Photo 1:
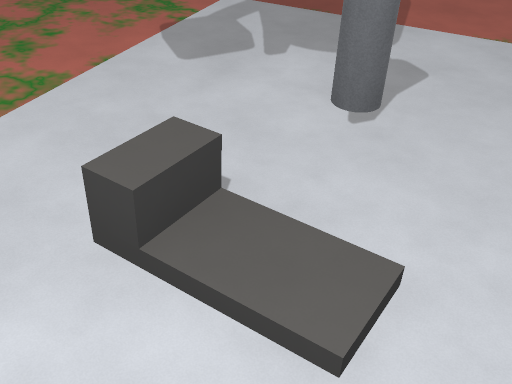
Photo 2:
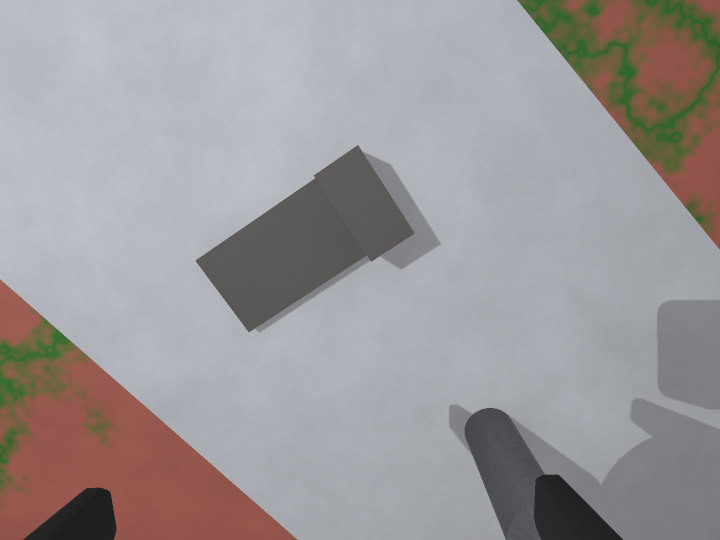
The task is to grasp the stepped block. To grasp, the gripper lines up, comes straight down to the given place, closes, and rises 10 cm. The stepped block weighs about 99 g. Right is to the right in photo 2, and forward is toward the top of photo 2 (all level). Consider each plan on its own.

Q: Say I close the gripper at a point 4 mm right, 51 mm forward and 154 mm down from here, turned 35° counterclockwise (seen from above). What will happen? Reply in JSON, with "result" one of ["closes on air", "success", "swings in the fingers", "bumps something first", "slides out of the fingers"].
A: {"result": "closes on air"}

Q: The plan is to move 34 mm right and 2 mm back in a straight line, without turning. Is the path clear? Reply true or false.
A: true

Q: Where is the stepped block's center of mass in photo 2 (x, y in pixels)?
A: [325, 228]

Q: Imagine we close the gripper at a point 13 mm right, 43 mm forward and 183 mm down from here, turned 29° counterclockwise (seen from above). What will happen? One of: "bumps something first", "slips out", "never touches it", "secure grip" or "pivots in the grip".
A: secure grip

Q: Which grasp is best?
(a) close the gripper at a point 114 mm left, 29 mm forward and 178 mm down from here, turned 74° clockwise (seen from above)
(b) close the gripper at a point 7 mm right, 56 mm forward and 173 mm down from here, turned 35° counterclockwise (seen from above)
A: (b)

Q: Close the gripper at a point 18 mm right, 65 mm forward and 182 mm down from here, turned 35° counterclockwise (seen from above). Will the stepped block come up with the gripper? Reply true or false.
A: true

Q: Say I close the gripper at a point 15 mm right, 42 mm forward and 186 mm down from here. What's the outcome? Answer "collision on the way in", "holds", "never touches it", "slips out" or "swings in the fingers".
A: holds

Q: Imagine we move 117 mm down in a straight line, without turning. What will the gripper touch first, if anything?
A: Nothing
